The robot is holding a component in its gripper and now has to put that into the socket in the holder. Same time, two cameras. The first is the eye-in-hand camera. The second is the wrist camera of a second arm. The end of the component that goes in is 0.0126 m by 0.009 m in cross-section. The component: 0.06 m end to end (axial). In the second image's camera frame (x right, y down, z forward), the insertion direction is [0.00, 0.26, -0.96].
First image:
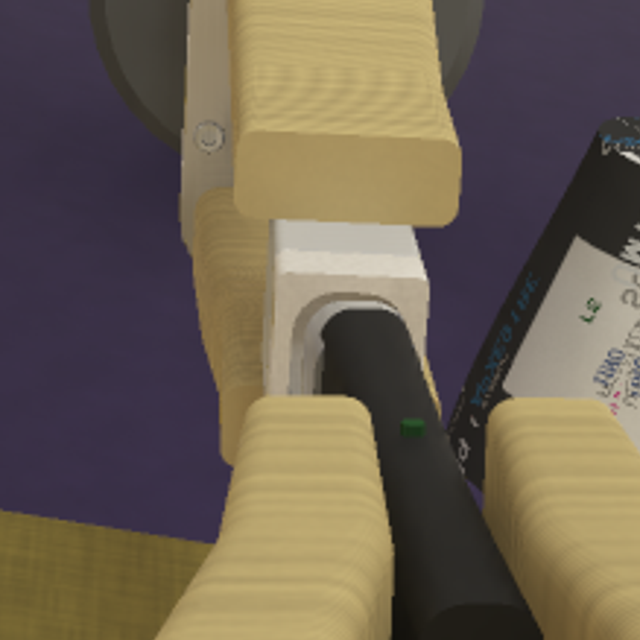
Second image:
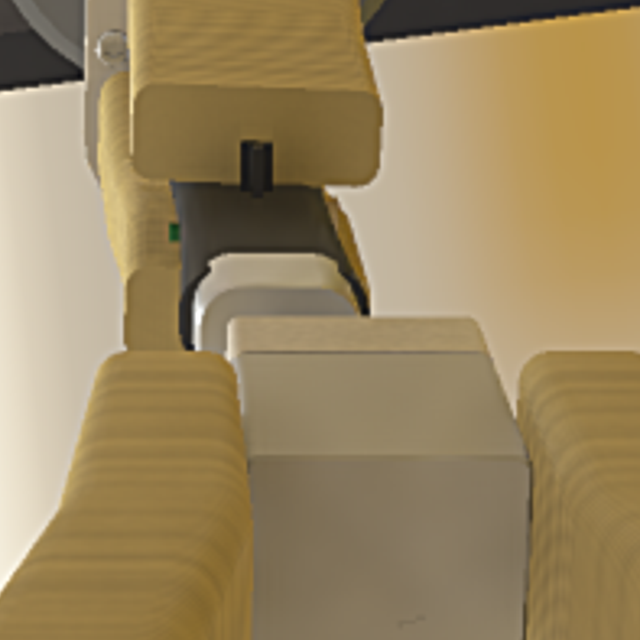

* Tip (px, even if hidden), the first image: (353, 366)
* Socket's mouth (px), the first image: (347, 365)
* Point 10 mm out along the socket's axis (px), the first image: (354, 405)
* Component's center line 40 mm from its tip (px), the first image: (424, 570)
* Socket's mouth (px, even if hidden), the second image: (351, 410)
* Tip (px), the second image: (278, 341)
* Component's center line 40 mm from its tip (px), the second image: (250, 208)
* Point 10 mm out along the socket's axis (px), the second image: (339, 357)
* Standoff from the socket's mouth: 11.9 mm
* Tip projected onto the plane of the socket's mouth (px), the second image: (289, 403)
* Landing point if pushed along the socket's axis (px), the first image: (345, 320)

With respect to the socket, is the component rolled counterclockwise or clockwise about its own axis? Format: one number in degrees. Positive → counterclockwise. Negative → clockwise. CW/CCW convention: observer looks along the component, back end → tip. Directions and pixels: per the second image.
0

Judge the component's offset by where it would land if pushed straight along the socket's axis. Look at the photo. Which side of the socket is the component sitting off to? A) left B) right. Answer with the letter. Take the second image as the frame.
A

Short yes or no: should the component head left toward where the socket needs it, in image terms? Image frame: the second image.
No

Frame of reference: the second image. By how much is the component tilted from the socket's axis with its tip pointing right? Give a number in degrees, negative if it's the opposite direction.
1

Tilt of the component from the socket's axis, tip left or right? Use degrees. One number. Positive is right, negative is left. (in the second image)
1

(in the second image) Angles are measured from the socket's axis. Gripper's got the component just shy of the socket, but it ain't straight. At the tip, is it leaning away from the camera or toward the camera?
Toward

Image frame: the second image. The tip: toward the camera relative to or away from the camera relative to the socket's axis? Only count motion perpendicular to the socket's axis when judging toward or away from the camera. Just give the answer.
Toward

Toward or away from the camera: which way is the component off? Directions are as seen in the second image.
Toward the camera
